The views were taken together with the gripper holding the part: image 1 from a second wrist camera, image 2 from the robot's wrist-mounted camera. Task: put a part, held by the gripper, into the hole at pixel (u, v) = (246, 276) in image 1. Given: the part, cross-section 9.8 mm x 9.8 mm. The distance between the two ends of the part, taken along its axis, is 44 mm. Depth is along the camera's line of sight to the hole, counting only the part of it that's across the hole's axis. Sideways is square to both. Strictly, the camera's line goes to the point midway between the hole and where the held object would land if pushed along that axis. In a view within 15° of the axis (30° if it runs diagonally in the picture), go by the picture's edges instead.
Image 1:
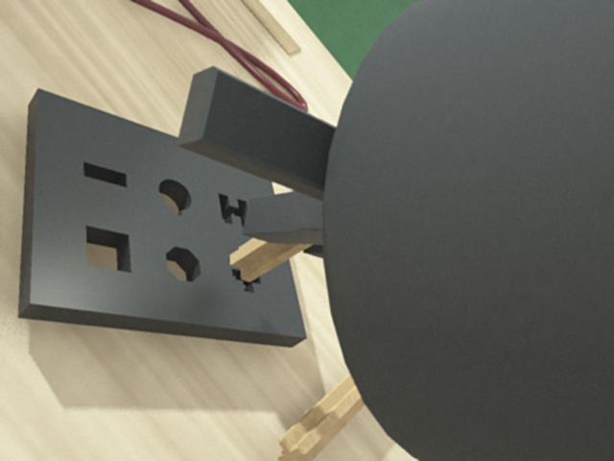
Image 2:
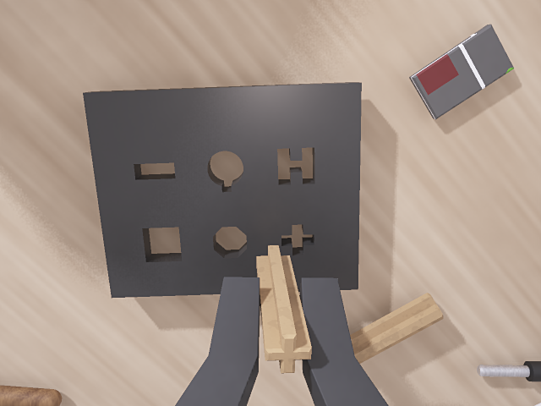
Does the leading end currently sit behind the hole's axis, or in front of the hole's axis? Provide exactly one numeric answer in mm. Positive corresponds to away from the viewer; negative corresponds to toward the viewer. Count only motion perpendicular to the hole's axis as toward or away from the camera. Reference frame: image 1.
-8
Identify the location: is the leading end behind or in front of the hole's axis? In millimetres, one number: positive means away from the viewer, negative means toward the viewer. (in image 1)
-8
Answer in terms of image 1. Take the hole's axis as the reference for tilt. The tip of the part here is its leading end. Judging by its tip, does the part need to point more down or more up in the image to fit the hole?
down
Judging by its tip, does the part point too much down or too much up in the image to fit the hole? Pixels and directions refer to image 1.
up
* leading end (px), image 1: [242, 265]
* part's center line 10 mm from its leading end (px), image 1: [266, 250]
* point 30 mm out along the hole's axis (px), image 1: [312, 223]
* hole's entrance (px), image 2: [297, 240]
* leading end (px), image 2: [272, 259]
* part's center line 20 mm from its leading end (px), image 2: [278, 295]
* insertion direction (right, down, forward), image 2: [0.00, -0.27, 0.96]
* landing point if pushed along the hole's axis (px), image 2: [272, 248]
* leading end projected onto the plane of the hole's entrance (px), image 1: [225, 280]
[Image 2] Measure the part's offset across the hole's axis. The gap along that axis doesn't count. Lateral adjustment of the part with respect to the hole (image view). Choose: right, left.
Right
